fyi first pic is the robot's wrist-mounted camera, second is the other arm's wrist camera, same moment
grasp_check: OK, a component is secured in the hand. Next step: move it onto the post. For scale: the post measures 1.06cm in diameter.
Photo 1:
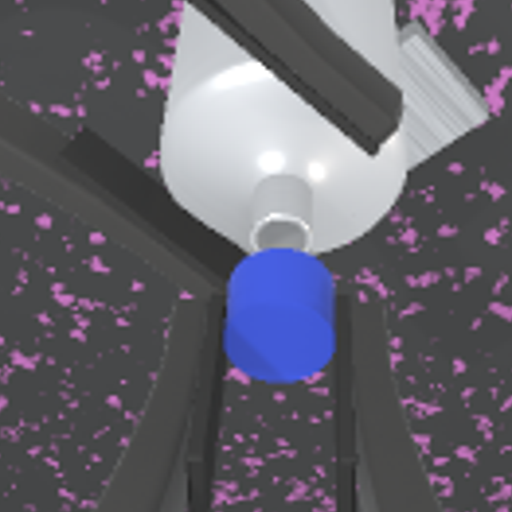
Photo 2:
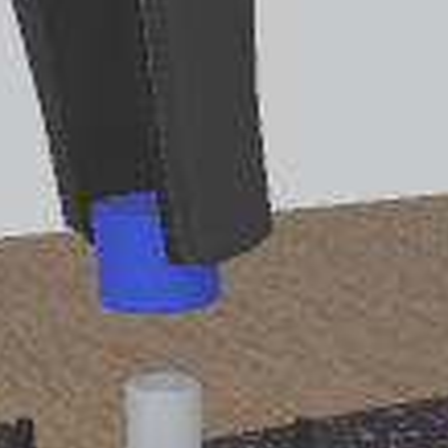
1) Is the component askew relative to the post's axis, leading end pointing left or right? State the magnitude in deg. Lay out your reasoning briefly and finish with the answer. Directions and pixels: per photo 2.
Leading end at (160, 298)
10 mm back along its center line: (156, 226)
If it were straight, that would be at (159, 225)
The difference has a component of 3.3 px left
At about 7.43 px/mm, that's 3.3 / 7.43 = 0.4 mm
Its tail end leans asin(0.4 / 10) = 2° that way, so its leading end points right
So: right, 2 degrees
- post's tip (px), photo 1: (281, 240)
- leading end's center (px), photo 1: (281, 288)
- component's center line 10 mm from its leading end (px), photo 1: (280, 329)
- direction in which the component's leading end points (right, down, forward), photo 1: [-0.02, -0.65, 0.76]
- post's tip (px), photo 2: (163, 383)
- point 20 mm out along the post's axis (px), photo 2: (161, 242)
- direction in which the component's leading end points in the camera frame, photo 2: [0.04, 0.93, 0.38]
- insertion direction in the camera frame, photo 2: [0.00, 0.94, 0.34]
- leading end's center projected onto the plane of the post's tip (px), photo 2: (161, 382)
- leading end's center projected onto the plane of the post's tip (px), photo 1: (283, 239)
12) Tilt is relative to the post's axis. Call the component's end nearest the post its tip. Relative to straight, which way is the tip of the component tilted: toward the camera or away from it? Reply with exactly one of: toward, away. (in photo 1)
away
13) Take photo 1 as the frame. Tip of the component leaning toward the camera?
No
